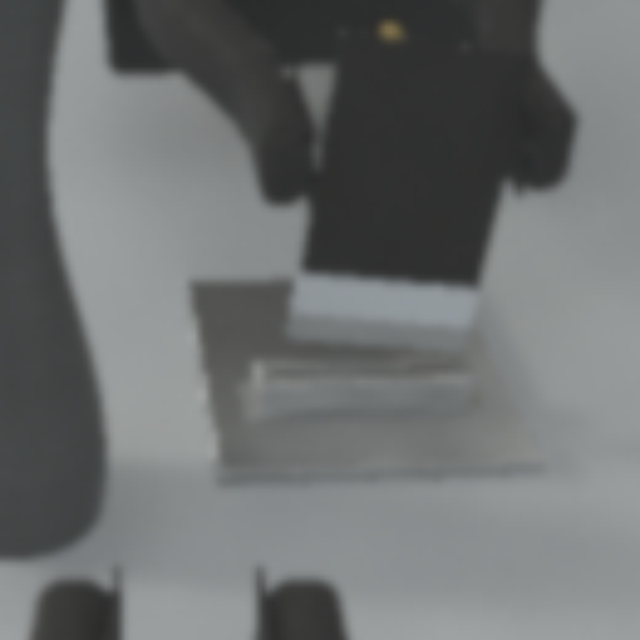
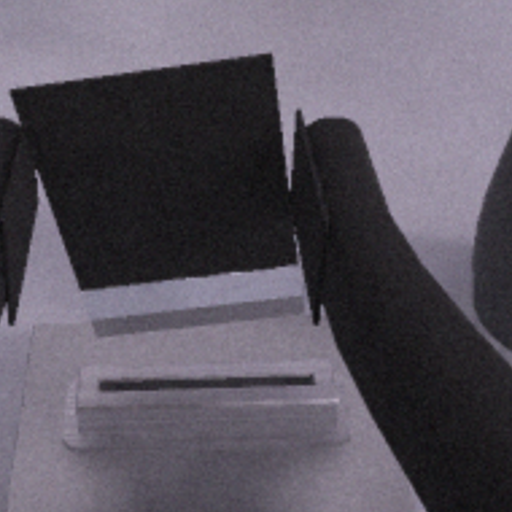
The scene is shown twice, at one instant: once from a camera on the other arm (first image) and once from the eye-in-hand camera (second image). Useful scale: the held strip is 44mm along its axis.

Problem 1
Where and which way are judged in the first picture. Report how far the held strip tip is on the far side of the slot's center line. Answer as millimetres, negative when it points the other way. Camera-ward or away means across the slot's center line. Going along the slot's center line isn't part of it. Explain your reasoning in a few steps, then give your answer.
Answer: The first picture: tip at x=376, y=343, slot at x=363, y=368
The second picture: tip at x=199, y=322, slot at x=205, y=381
Let g be the gap along the axis, d the offset away from the first picture's camera, and s the offset to the right in the first picture
s ≈ 1.5 mm
In the first picture it looks 3.8 mm out along the axis: 0.85 g + 0.53 d = 3.8
In the second picture it looks 7.4 mm out along the axis: 0.66 g - 0.73 d + 0.19 s = 7.4
Solving: g = 6.7 mm, d = -3.6 mm
=> -3.6
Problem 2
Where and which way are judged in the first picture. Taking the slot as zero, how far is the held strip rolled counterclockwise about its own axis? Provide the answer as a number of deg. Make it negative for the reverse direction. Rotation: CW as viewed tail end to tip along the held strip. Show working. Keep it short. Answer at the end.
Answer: Across its tip, its midline runs from x=288, y=336 to x=462, y=351
Matched to the slot, that would run from x=288, y=336 to x=462, y=351
So it's rolled about 0°
=> 0
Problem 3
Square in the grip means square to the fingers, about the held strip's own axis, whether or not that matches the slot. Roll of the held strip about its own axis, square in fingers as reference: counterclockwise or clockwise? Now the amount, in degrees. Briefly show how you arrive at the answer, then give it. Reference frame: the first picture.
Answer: Across its tip, its midline runs from x=288, y=336 to x=462, y=351
Square in the fingers, that would run from x=288, y=335 to x=462, y=351
So it's rolled about 1° counterclockwise
=> Counterclockwise, 1°
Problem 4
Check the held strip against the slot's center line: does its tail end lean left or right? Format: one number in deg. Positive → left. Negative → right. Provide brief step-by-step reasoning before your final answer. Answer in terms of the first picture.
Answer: Tip at x=376, y=343
30 mm back along its center line: x=418, y=145
If it were straight, that would be at x=400, y=156
The difference has a component of 16.1 px right
At about 7.27 px/mm, that's 16.1 / 7.27 = 2.2 mm
Its tail end leans asin(2.2 / 30) = 4° that way, so its tip points left
=> -4
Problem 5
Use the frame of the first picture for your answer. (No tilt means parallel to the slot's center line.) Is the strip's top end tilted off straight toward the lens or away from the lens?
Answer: Away from the lens, 11 degrees.
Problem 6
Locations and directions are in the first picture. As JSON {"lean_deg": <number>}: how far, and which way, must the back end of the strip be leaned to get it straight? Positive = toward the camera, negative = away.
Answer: {"lean_deg": 11}
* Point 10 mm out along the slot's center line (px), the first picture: x=370, y=312
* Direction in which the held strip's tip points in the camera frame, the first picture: [-0.13, 0.87, 0.47]
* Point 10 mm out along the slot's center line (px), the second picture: x=203, y=326
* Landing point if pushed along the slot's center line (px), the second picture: x=200, y=359
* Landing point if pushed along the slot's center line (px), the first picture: x=371, y=381
